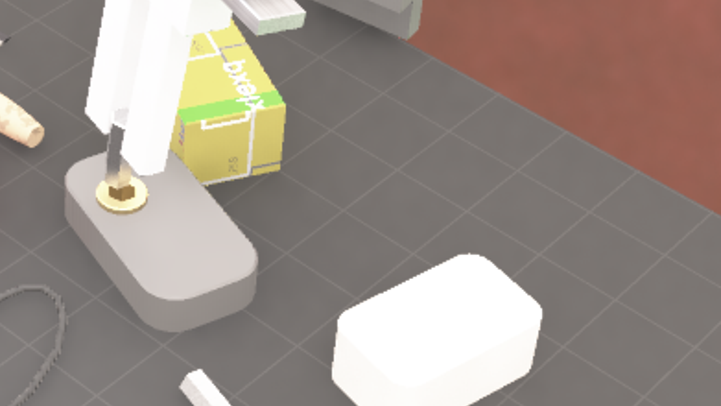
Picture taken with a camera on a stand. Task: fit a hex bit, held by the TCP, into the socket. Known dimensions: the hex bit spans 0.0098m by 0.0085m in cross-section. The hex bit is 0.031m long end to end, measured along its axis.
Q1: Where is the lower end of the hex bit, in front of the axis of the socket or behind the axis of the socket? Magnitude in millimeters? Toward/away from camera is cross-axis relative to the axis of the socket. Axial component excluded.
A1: 3 mm behind
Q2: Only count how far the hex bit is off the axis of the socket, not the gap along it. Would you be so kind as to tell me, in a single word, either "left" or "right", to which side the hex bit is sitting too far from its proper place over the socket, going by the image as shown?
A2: left
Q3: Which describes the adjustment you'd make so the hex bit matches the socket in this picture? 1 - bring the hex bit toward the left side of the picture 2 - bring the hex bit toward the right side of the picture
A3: 2
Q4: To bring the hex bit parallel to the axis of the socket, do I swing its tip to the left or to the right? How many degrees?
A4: 4° right
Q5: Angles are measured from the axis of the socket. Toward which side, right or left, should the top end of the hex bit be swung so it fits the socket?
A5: left
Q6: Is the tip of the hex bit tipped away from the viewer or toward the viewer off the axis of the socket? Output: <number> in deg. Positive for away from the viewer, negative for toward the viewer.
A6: 7
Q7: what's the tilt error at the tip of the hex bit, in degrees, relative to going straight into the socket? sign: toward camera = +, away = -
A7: -7°
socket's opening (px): [122, 191]
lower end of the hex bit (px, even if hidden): [117, 179]
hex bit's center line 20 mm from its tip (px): [122, 138]
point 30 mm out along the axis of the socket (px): [124, 122]
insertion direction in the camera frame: [-0.03, 0.78, 0.62]
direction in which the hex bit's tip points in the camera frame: [-0.10, 0.69, 0.71]
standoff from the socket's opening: 3 mm
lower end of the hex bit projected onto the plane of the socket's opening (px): [116, 185]
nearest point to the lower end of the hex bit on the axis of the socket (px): [122, 185]
